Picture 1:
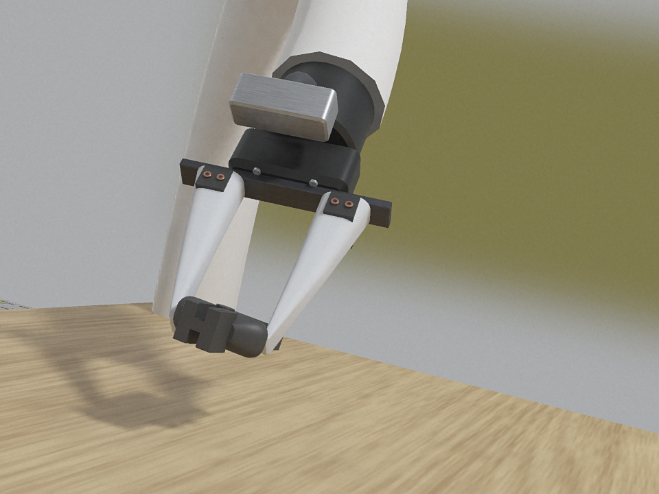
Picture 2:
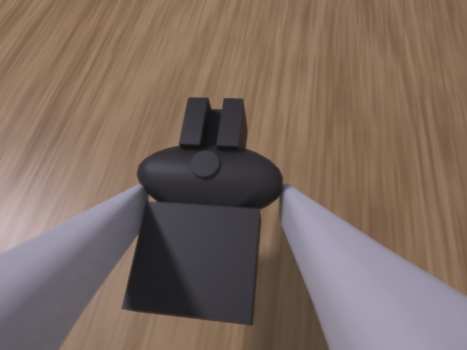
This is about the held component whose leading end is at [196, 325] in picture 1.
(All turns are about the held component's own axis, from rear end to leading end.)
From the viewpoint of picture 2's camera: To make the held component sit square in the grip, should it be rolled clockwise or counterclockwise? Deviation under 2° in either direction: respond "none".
clockwise
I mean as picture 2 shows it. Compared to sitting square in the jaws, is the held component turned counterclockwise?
yes
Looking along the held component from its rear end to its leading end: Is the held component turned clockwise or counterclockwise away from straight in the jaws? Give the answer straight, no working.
counterclockwise
